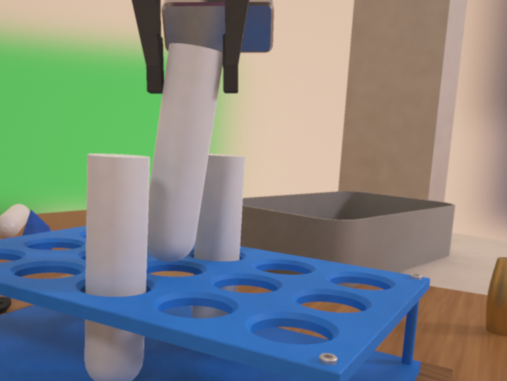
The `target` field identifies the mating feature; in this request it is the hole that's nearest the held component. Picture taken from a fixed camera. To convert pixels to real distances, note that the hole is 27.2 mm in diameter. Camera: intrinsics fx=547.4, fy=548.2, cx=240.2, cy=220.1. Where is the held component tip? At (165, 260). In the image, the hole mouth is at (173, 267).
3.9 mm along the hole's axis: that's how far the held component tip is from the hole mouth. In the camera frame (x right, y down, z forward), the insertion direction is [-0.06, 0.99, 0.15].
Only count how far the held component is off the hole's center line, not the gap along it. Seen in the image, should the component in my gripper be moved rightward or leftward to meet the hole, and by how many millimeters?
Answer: Rightward, 3 mm
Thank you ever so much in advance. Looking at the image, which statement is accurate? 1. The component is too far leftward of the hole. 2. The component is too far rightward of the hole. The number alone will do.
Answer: 1
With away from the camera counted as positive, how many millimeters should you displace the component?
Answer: 3 mm
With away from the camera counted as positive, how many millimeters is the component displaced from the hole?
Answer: -3 mm
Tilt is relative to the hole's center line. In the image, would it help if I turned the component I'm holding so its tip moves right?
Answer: Yes
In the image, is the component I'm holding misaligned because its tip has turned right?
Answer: No
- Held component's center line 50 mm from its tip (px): (182, 149)
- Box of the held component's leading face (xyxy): [160, 259, 170, 262]
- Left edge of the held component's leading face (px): (160, 260)
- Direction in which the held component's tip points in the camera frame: [-0.16, 0.97, 0.16]
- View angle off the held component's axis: 76 deg
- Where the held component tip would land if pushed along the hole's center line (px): (165, 269)
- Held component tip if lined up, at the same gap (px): (173, 259)
